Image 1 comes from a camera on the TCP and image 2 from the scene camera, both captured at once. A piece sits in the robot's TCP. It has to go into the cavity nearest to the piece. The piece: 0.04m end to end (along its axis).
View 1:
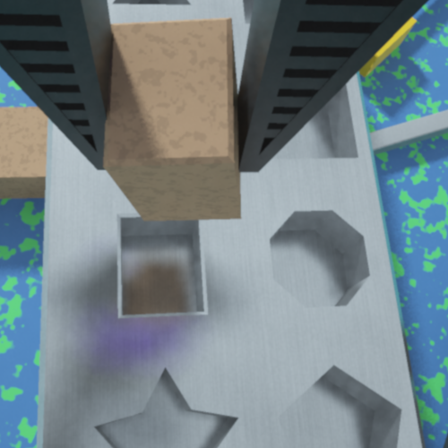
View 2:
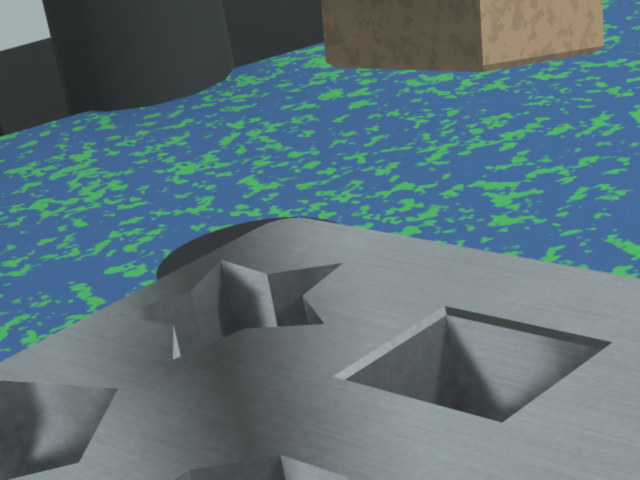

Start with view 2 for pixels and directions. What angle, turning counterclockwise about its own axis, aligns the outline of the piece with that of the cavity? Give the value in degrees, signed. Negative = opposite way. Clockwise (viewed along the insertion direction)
3

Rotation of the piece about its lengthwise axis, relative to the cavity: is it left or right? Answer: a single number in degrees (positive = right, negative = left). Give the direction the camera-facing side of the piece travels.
-3

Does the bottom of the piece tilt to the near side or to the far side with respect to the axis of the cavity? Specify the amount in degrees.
Near side, 10°

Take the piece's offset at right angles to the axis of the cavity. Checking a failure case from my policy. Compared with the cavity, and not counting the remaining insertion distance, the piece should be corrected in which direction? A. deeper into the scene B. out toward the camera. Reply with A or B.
A

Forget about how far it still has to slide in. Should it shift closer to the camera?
No

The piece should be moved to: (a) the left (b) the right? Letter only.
a

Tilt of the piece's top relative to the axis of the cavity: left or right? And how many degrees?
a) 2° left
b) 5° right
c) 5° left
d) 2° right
b

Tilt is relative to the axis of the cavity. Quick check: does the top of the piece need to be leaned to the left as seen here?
Yes.
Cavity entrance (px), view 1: [161, 262]
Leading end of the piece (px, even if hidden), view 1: [193, 163]
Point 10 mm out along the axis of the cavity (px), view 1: [162, 254]
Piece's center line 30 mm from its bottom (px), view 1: [176, 110]
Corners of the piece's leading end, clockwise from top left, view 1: [151, 114], [235, 111], [237, 216], [148, 218]
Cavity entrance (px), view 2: [471, 359]
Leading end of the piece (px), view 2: [463, 60]
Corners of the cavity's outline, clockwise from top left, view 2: [341, 374], [445, 309], [603, 343], [500, 417]
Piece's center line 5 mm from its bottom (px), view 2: [460, 20]
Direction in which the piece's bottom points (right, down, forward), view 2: [0.07, 0.98, 0.19]
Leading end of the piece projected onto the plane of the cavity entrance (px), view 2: [511, 393]
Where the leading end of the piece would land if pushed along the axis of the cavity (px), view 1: [179, 224]
